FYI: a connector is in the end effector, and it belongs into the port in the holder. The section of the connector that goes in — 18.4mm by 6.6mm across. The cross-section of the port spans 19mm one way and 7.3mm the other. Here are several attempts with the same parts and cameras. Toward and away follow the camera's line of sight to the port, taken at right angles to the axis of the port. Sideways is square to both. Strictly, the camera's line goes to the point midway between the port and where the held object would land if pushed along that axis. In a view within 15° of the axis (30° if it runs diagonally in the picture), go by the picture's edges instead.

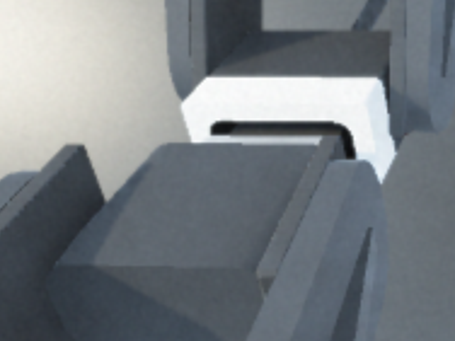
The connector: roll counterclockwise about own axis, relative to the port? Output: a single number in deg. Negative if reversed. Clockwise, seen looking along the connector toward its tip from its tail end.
0
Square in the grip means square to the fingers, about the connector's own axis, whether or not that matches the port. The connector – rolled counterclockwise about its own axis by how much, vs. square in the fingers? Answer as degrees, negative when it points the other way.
0
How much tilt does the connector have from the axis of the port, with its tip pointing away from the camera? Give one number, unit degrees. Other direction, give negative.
0
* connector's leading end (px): (275, 158)

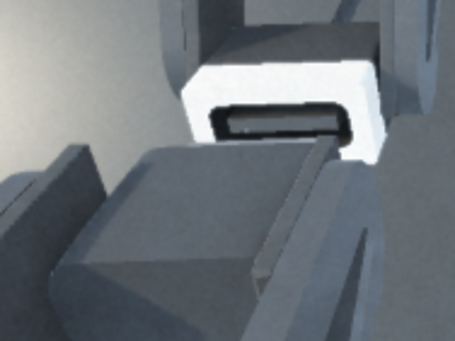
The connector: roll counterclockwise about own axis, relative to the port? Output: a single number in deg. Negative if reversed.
0
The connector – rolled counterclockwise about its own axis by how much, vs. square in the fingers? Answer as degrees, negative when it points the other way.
0
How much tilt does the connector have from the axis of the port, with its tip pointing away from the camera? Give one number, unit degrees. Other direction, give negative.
0
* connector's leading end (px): (261, 161)

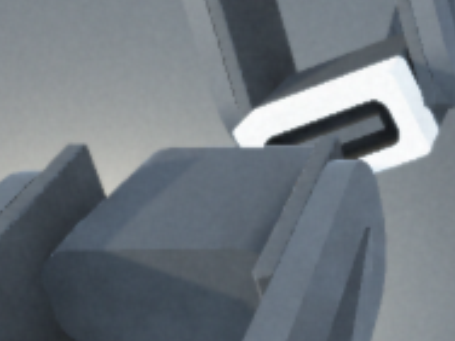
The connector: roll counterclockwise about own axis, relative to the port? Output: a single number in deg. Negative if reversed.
-19
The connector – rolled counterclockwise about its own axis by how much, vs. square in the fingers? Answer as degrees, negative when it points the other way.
0
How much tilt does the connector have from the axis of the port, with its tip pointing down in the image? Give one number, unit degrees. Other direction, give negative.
-2
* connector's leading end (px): (270, 168)
